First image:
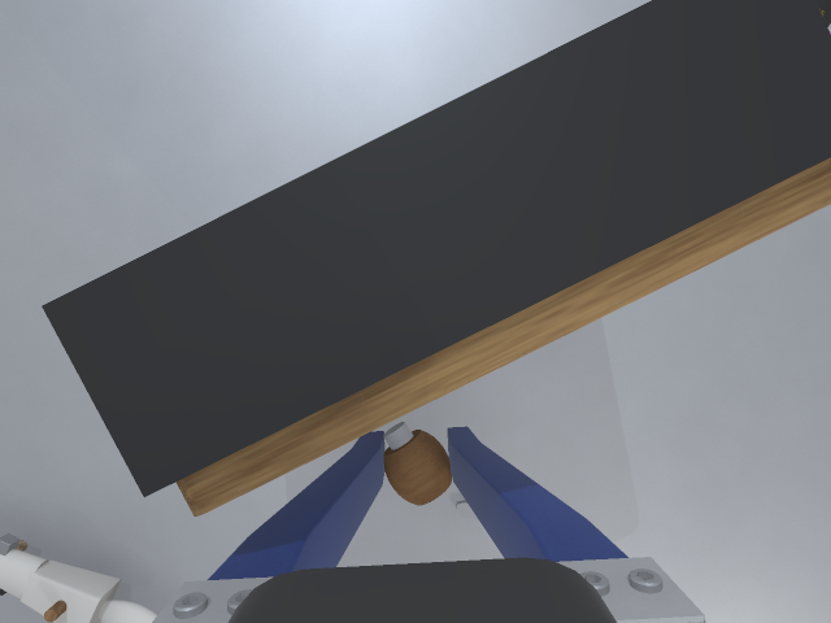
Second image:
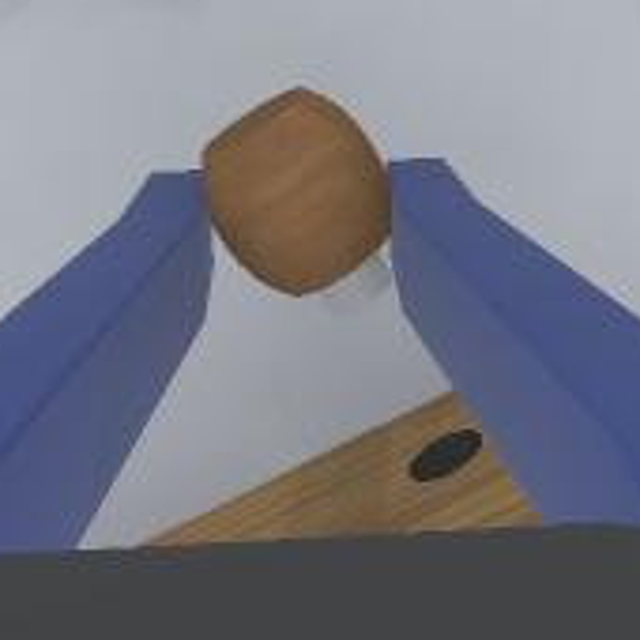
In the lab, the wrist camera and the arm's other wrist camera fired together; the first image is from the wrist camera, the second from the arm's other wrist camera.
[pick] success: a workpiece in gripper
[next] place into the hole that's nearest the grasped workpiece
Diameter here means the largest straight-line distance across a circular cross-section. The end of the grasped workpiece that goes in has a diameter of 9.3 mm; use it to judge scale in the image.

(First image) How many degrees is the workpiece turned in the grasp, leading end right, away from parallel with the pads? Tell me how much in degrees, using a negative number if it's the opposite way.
-29
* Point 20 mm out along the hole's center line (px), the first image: (388, 417)
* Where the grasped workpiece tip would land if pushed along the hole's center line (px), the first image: (363, 368)
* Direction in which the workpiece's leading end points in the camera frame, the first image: [-0.53, -0.85, -0.04]
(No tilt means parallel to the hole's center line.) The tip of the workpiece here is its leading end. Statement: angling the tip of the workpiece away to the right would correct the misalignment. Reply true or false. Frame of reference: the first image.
true
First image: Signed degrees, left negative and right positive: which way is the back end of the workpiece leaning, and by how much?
+5°
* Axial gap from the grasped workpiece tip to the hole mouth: 24.2 mm
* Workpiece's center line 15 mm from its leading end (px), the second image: (301, 198)
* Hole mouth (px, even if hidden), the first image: (363, 368)
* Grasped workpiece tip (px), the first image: (393, 428)
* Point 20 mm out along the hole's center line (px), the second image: (377, 319)
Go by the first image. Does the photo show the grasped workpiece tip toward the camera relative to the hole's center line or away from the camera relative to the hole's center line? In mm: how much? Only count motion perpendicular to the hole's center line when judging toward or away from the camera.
Toward, 1.8 mm
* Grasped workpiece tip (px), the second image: (363, 296)
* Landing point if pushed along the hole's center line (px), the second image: (445, 461)
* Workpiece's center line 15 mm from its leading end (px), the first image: (415, 463)
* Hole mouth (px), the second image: (445, 455)
